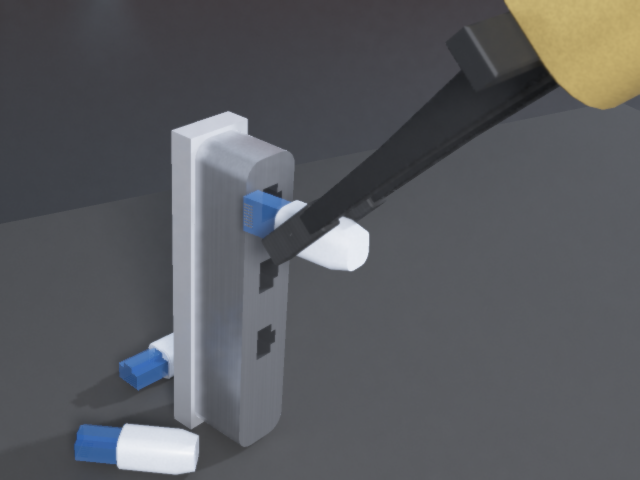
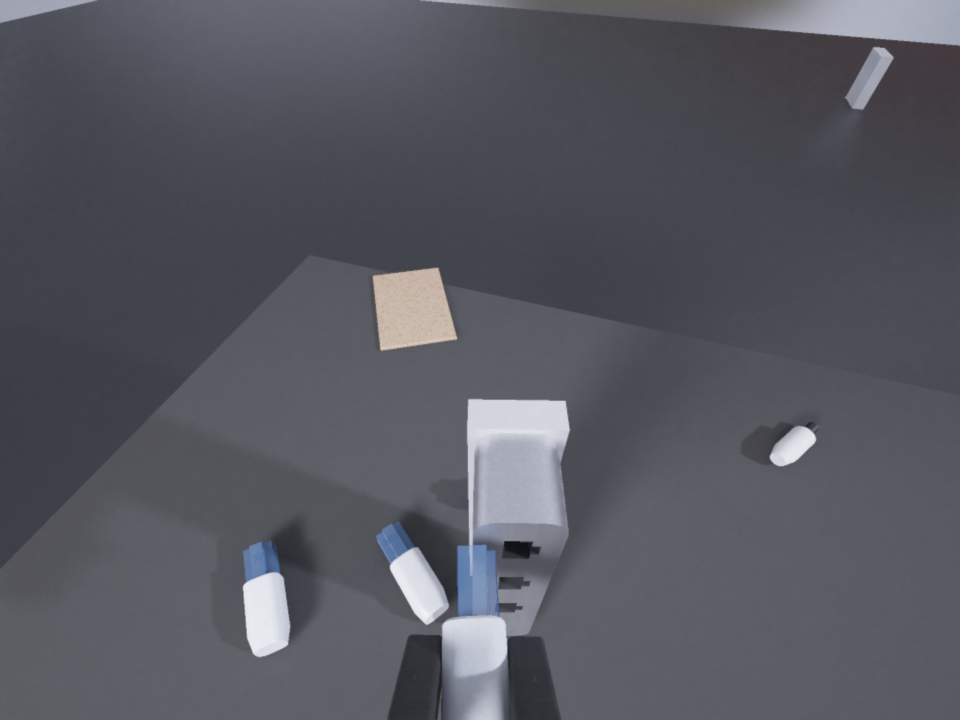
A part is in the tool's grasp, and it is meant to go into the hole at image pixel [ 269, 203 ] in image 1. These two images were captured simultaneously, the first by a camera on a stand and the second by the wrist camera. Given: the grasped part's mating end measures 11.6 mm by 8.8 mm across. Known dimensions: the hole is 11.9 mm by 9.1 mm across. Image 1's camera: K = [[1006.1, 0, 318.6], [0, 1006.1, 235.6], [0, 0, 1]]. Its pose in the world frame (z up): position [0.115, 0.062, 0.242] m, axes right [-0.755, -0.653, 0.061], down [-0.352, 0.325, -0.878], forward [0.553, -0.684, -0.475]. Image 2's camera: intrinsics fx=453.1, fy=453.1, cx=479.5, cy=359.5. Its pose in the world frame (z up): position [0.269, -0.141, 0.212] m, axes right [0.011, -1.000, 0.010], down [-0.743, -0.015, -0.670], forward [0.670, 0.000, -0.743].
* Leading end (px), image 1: x=249, y=210
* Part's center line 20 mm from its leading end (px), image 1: x=300, y=229
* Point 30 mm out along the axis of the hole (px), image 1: x=342, y=236
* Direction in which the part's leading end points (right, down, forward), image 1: [-0.79, -0.30, 0.54]
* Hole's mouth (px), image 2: x=517, y=550
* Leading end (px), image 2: x=471, y=554
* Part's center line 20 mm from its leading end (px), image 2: x=474, y=651
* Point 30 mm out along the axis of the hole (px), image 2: x=523, y=703
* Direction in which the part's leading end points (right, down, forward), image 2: [-0.04, -0.71, 0.70]
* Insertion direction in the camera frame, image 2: [0.01, -0.74, 0.67]
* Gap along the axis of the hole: 1.9 mm
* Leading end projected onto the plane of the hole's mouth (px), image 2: x=472, y=546
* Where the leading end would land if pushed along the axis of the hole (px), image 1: x=245, y=208
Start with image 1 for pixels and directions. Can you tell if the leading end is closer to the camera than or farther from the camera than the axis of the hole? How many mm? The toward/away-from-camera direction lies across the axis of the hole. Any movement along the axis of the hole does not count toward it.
10.2 mm closer
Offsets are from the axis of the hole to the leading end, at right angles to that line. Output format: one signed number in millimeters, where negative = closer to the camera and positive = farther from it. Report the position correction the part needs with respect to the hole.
10.2
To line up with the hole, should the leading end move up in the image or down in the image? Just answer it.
Up
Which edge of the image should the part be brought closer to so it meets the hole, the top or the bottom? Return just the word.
top
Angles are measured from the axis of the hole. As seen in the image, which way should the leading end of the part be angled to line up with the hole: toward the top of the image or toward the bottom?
top
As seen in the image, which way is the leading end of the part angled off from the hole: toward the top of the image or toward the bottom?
bottom
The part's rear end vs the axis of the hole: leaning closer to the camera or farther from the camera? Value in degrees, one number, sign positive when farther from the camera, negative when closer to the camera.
+1
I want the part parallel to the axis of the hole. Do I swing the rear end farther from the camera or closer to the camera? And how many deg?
1 deg closer
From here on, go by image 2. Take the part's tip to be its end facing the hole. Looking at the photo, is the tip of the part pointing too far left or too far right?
It's pointing too far left.
